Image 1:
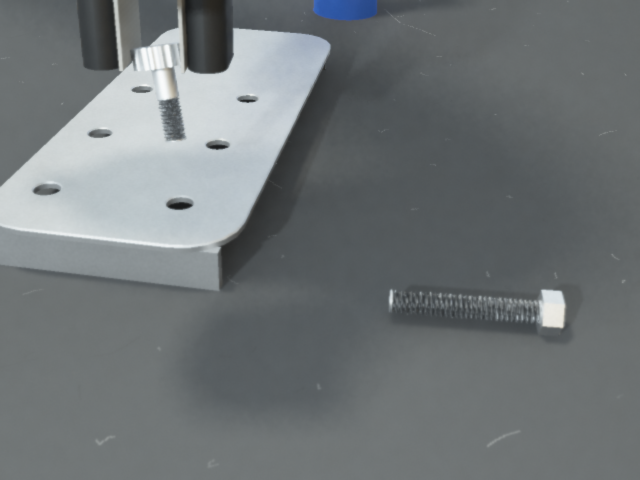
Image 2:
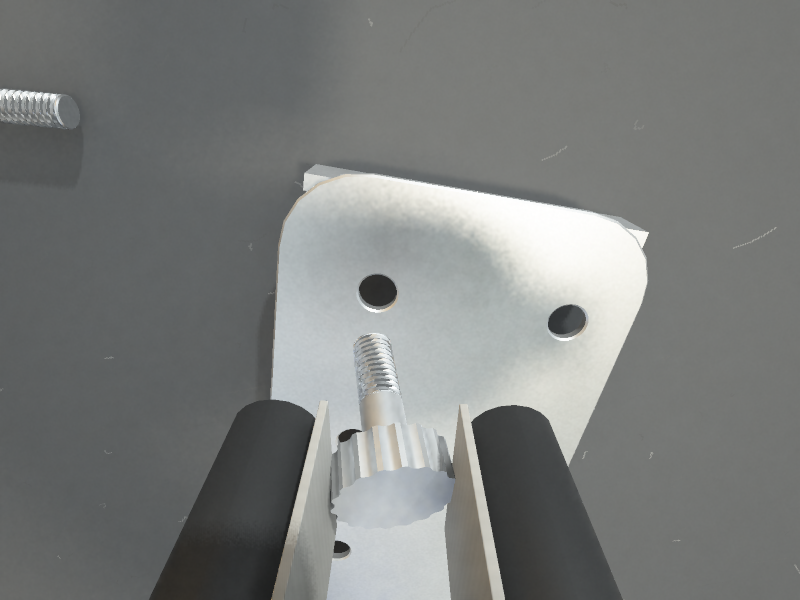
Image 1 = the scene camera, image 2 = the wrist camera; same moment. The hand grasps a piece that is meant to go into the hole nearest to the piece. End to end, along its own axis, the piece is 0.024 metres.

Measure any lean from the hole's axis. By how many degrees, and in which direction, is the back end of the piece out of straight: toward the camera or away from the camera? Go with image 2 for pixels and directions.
14°, away from the camera

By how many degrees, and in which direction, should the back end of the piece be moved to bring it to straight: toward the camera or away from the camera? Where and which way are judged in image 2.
14°, toward the camera

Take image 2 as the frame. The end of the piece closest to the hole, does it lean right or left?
It leans left.

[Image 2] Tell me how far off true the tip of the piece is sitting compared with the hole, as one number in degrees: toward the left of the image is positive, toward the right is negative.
11°

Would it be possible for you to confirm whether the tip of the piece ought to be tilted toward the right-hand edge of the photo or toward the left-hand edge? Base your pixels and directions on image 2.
It ought to be tilted toward the right-hand edge.

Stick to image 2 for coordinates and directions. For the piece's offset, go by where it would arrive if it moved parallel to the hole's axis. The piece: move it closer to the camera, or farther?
Closer
